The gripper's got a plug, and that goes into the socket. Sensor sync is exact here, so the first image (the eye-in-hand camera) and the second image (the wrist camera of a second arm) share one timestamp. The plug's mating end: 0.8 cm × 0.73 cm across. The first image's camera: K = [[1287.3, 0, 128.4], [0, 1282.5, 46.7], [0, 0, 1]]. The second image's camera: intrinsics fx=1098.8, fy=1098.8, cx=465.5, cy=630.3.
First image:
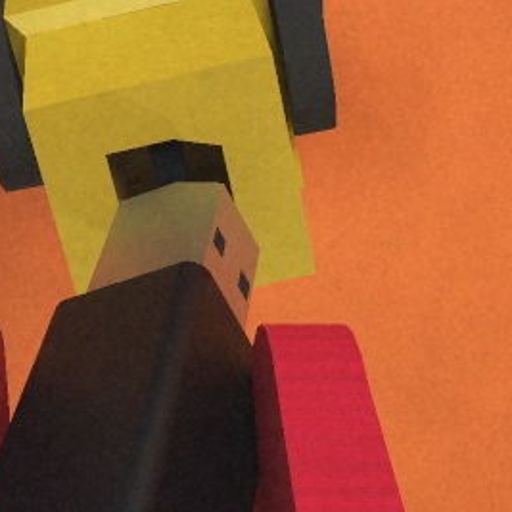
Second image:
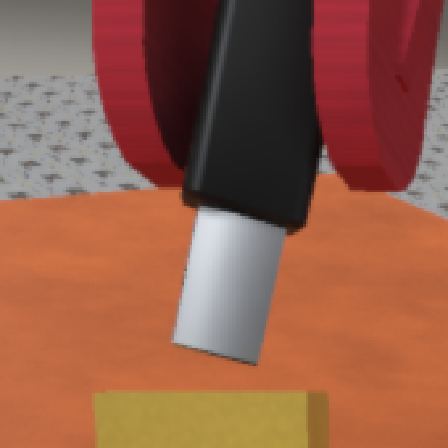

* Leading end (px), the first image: (194, 230)
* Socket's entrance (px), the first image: (174, 194)
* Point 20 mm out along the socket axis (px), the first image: (205, 372)
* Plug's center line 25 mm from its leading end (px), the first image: (120, 504)
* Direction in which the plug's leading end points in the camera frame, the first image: [0.19, -0.44, 0.88]
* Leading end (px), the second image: (212, 354)
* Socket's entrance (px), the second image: (221, 391)
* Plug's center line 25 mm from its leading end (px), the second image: (272, 60)
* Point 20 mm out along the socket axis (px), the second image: (209, 151)
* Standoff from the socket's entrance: 3.3 mm
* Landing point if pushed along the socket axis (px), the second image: (214, 391)
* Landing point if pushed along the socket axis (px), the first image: (189, 206)
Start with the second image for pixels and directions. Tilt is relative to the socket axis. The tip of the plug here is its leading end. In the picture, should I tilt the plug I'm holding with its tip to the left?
No
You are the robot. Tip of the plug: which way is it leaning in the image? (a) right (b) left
b
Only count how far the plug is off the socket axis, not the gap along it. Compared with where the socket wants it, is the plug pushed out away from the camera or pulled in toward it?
Pushed out
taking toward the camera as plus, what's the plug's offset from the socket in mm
-1.3 mm
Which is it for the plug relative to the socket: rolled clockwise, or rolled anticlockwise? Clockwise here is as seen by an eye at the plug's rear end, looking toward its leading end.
Anticlockwise
